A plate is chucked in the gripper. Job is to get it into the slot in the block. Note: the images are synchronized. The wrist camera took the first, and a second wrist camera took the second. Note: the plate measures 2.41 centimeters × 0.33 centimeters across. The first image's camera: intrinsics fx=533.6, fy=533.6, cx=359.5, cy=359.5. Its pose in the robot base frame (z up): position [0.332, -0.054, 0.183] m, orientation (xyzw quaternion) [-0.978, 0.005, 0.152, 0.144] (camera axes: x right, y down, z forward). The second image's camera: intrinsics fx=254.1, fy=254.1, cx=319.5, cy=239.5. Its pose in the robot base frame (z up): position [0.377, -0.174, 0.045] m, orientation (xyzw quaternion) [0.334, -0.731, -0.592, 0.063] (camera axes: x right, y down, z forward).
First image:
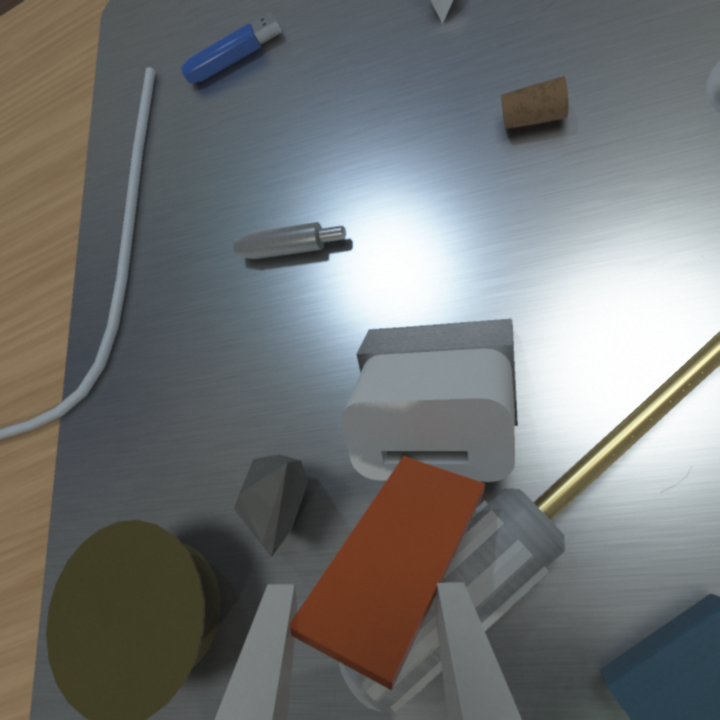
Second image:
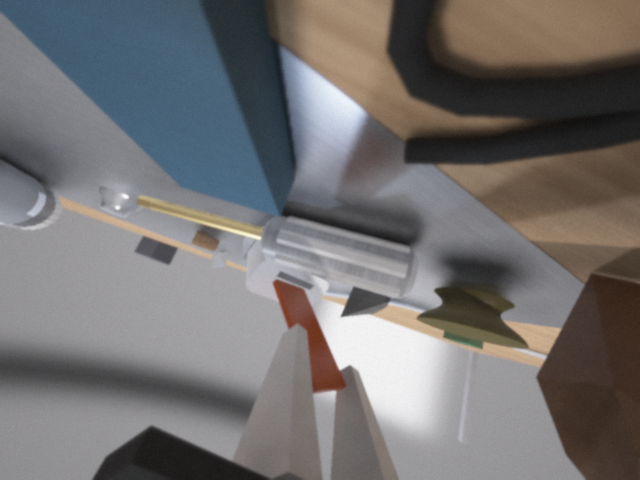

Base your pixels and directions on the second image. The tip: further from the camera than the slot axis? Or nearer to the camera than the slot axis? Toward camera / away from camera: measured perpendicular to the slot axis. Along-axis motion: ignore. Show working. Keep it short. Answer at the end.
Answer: The second image: tip at (288, 285), slot at (296, 281)
The first image: tip at (442, 472), slot at (424, 457)
Let g be the gap along the axis, d the offset away from the second image's camera, and s the offset to the right in the second image
s ≈ -4.6 mm
In the second image it looks 1.8 mm out along the axis: 0.71 g + 0.7 d + 0.01 s = 1.8
In the first image it looks 3.0 mm out along the axis: 0.65 g - 0.41 d + 0.64 s = 3.0
Solving: g = 6.6 mm, d = -4.0 mm
Final answer: Nearer
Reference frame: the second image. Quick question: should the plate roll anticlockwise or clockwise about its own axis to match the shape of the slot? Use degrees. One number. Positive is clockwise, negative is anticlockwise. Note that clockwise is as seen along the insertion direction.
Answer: -10
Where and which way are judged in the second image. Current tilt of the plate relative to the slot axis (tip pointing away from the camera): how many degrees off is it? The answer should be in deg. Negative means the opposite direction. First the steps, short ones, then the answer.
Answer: If it were straight, the plate would be seen about 46° from end-on
It's seen about 57° from end-on
Its back end leans 57 - 46 = 11° further from the camera, so its tip points nearer to the camera
Final answer: -11
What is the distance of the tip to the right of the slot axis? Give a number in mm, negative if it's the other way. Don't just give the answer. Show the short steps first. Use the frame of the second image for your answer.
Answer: Tip at (288, 285), slot at (296, 281)
Gap along the axis ≈ 6.6 mm
Pushed straight in, it lands at (287, 277)
Its miss has a component of 7.6 px to the left
Scale that way ≈ 1.67 px/mm
Offset = 7.6 / 1.67 = 4.6 mm
Final answer: -4.6
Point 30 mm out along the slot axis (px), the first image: (408, 535)
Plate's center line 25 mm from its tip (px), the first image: (405, 538)
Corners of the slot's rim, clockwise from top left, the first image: (381, 451), (467, 450), (469, 463), (383, 463)
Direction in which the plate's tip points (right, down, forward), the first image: [0.48, -0.49, 0.73]
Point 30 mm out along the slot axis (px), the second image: (302, 322)
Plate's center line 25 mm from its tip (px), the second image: (304, 323)
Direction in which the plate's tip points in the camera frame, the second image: [-0.39, -0.67, 0.63]
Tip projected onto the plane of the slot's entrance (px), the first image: (445, 457)
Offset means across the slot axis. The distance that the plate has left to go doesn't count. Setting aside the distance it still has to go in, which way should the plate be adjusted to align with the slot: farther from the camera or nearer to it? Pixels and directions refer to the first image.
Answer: Farther
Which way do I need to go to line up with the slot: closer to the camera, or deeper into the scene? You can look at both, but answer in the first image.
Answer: Deeper into the scene.
